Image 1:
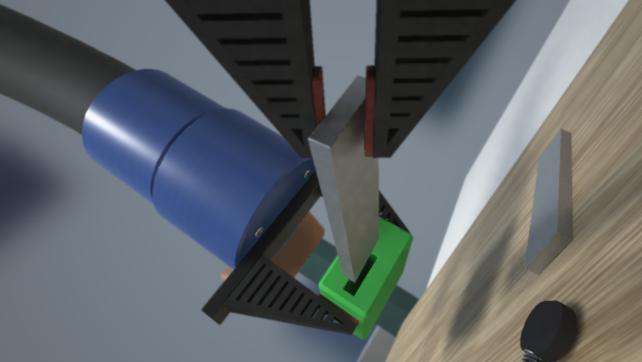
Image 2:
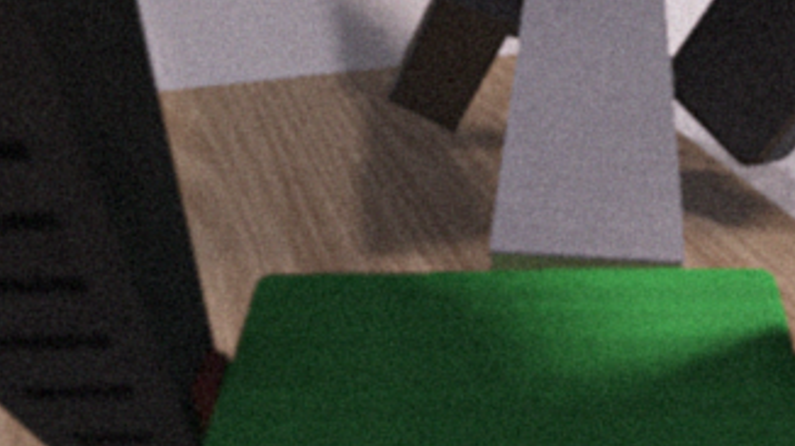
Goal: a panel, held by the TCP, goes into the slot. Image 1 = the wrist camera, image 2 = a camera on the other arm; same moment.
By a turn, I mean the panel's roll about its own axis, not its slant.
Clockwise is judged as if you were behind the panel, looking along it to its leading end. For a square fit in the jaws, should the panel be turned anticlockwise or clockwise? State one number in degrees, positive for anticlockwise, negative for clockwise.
29.7
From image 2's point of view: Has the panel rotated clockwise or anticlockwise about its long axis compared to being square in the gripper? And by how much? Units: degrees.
29.7° anticlockwise
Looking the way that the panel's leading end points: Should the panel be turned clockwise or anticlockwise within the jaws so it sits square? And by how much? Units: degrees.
29.7° anticlockwise
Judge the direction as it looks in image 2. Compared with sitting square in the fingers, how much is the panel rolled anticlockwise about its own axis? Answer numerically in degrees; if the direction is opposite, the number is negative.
29.7
